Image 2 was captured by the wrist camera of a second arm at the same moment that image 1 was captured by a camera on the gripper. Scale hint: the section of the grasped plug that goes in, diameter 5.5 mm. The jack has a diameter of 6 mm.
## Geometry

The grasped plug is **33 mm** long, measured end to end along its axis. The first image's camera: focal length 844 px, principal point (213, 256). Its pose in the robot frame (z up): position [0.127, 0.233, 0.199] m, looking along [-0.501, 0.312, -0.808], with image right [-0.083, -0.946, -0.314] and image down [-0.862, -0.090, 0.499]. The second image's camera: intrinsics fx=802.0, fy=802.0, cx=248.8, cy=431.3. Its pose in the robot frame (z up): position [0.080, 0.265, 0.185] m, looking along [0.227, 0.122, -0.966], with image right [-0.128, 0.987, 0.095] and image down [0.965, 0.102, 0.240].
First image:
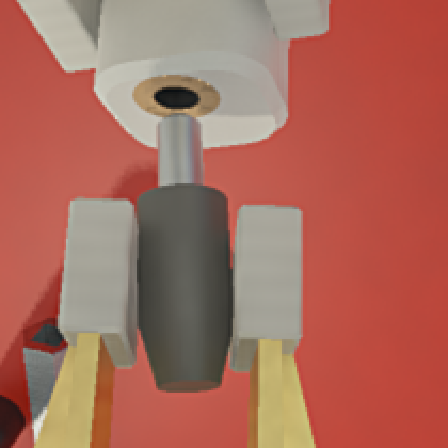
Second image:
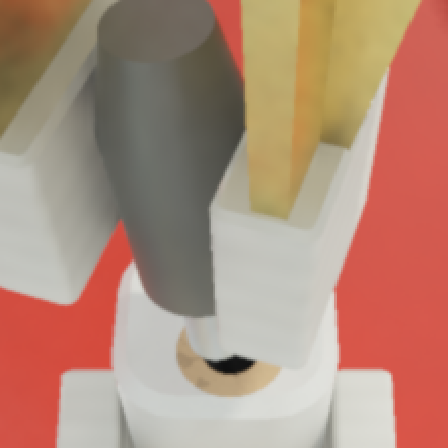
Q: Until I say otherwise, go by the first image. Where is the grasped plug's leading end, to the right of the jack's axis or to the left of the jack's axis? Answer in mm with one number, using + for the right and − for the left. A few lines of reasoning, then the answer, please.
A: Leading end at (178, 120), jack at (176, 98)
Gap along the axis ≈ 4.2 mm
Pushed straight in, it lands at (180, 90)
Its miss has a component of 3.5 px to the right
Scale that way ≈ 7.94 px/mm
Offset = 3.5 / 7.94 = 0.4 mm
Final answer: 0.4

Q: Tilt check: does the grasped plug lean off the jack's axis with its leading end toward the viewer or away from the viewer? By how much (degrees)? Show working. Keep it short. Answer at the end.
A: If it were straight, the grasped plug would be seen about 62° from end-on
It's seen about 61° from end-on
Its tail end leans 62 - 61 = 1° toward the viewer, so its leading end points away from the viewer
Final answer: 1° away

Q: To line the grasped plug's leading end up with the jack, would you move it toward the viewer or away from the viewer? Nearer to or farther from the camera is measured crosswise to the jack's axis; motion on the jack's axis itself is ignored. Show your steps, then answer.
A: The first image: leading end at (178, 120), jack at (176, 98)
The second image: leading end at (218, 340), jack at (230, 350)
Let g be the gap along the axis, d the offset away from the first image's camera, and s the offset to the right in the first image
s ≈ 0.4 mm
In the first image it looks 2.7 mm out along the axis: 0.87 g + 0.5 d = 2.7
In the second image it looks 1.0 mm out along the axis: 0.55 g + 0.77 d + 0.34 s = 1.0
Solving: g = 4.2 mm, d = -1.9 mm
Final answer: Away

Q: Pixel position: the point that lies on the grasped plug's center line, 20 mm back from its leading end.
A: (184, 274)

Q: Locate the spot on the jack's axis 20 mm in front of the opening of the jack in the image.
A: (168, 245)

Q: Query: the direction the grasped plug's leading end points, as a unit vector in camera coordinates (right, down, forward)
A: [-0.05, -0.94, 0.33]

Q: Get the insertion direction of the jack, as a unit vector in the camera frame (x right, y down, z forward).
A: [0.03, -0.94, 0.33]

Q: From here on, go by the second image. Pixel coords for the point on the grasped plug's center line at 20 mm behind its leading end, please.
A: (187, 185)

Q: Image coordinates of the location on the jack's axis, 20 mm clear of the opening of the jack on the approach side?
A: (225, 212)

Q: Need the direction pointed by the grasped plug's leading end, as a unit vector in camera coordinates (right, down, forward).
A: [0.08, 0.48, 0.88]

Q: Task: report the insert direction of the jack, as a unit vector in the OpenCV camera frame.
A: [0.00, 0.46, 0.89]

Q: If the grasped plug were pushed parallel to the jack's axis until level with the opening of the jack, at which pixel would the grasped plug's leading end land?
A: (219, 363)

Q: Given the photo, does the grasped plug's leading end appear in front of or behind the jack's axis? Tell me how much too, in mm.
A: 1.6 mm in front

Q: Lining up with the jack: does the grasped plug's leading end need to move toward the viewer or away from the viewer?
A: Away
